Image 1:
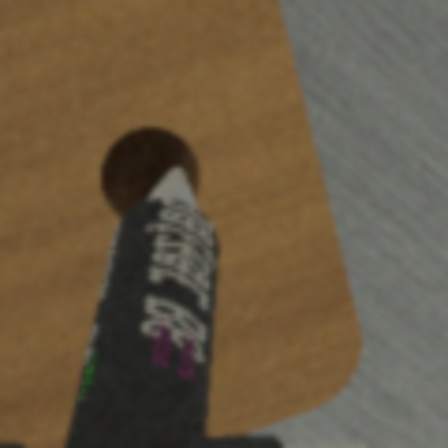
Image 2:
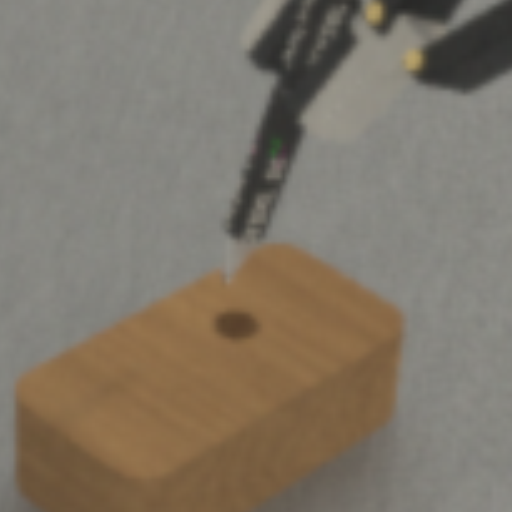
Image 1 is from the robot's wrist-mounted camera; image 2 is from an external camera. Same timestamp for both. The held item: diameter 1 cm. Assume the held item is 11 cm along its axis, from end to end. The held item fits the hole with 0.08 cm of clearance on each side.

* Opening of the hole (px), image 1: (150, 177)
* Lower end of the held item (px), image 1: (177, 171)
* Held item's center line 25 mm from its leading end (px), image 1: (162, 271)
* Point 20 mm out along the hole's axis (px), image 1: (181, 227)
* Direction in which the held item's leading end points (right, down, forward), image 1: [-0.03, -0.58, 0.82]
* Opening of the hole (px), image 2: (236, 325)
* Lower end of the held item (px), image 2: (222, 285)
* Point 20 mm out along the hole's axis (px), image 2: (240, 259)
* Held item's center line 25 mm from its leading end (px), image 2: (250, 212)
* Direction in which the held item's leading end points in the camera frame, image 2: [-0.27, 0.66, 0.70]
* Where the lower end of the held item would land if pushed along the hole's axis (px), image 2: (220, 327)
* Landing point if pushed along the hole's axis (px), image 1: (158, 143)
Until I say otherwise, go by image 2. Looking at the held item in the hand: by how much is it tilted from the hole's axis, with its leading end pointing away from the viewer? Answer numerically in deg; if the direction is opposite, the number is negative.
8
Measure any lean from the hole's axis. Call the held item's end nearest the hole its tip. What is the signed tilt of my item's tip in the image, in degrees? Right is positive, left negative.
-12°
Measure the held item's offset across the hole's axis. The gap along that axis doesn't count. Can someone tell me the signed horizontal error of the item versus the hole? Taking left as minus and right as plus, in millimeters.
-4 mm
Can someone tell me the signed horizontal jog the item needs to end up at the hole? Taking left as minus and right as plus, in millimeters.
+4 mm
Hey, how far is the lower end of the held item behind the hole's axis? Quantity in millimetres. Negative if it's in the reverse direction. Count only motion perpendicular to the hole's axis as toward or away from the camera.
-1
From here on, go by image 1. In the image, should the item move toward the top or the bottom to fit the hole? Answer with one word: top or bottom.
bottom
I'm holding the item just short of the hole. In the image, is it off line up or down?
up
